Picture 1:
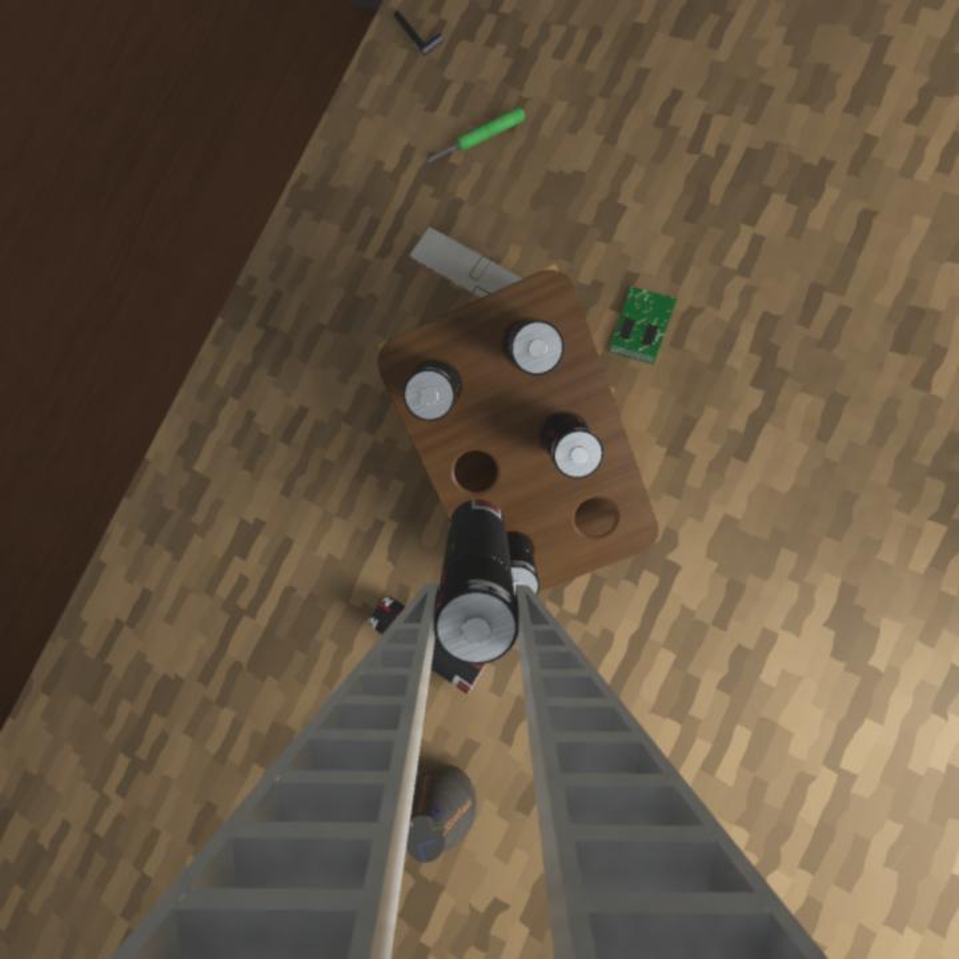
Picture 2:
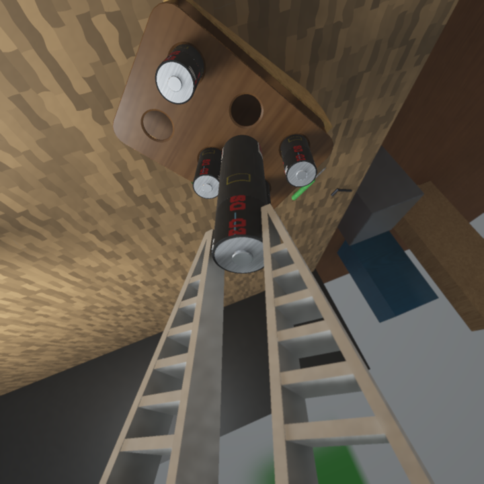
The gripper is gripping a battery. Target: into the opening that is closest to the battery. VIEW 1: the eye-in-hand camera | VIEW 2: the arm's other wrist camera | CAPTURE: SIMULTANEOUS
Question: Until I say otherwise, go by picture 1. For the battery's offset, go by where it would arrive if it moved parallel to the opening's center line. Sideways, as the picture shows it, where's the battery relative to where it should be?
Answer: Too far right

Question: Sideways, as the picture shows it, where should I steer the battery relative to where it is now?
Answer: Further left

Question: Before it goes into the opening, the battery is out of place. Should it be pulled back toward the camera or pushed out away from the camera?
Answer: Pulled back

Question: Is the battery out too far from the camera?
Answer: Yes
